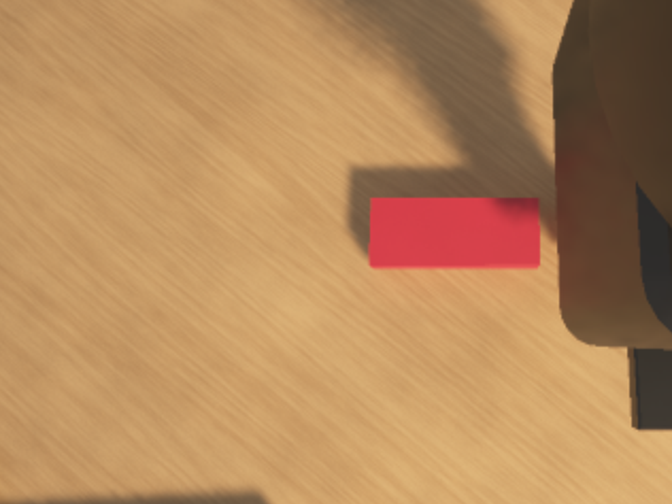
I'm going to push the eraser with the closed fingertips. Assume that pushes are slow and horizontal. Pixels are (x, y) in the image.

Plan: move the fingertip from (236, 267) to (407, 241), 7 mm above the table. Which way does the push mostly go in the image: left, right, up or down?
right

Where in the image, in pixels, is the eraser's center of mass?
(455, 234)

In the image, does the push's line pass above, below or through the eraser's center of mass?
Through it

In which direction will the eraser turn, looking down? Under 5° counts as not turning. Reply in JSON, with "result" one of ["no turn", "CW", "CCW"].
{"result": "no turn"}
